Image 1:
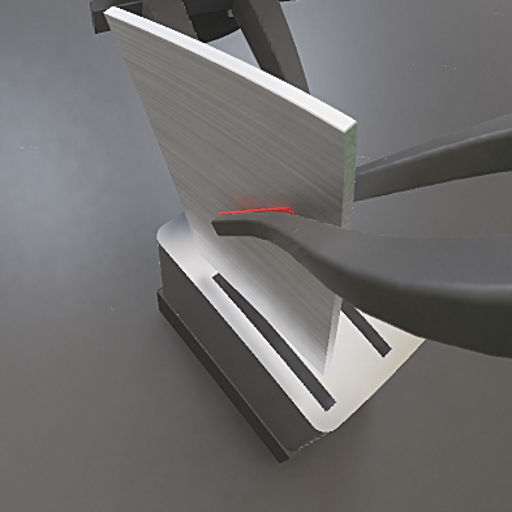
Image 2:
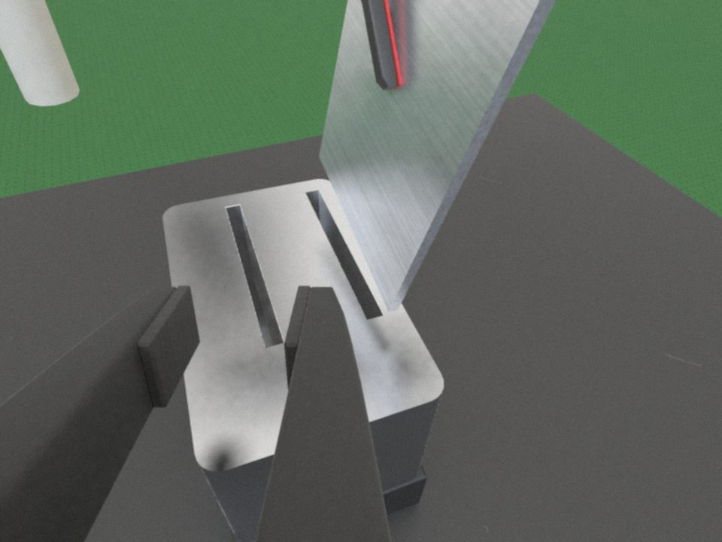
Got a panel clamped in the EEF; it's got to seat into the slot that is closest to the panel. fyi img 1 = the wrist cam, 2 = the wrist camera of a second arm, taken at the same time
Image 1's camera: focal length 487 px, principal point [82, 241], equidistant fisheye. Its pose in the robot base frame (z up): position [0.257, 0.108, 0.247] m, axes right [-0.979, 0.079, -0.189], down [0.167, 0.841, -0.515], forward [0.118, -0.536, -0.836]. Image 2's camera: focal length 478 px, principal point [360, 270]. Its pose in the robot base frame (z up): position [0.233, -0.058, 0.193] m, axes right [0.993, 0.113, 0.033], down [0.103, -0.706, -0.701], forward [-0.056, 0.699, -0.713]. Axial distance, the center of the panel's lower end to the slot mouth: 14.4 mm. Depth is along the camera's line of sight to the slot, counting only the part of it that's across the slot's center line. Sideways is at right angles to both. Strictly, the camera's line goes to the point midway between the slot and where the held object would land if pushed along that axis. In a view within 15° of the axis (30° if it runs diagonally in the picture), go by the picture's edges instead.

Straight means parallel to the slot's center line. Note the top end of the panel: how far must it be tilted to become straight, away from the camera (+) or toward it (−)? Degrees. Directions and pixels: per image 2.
7°
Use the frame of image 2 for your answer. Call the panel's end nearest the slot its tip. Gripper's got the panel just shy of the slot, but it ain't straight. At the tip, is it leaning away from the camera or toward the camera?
Away
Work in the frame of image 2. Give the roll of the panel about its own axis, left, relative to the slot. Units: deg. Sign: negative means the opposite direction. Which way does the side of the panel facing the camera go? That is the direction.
-1
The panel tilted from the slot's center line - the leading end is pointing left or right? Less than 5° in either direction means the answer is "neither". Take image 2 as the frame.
left
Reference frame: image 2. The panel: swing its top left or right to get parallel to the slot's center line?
left
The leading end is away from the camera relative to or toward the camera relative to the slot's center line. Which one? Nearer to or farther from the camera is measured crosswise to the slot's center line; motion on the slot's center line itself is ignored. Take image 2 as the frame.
toward
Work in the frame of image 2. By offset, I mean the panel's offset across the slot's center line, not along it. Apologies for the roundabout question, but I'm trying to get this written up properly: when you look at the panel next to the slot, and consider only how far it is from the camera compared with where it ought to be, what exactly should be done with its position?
Move it farther from the camera
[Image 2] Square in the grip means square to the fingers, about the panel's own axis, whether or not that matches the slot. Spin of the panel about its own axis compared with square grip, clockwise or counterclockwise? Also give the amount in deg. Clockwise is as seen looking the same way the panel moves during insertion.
0°
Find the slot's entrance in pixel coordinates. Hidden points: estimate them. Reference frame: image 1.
[273, 337]
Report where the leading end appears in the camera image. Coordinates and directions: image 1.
[261, 308]
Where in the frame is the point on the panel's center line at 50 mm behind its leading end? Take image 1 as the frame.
[243, 215]
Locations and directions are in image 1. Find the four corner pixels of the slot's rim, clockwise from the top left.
[211, 277], [222, 269], [336, 402], [326, 411]
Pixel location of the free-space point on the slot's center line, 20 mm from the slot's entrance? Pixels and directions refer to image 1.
[283, 315]
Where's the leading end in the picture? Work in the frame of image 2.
[354, 225]
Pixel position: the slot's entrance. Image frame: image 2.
[339, 245]
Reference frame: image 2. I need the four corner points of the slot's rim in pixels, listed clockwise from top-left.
[305, 192], [318, 189], [383, 315], [367, 319]
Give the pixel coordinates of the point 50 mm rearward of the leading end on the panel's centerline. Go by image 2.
[400, 71]
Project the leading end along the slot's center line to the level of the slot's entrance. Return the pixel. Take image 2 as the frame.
[353, 260]
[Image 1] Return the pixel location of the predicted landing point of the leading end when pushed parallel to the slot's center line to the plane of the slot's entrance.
[255, 324]
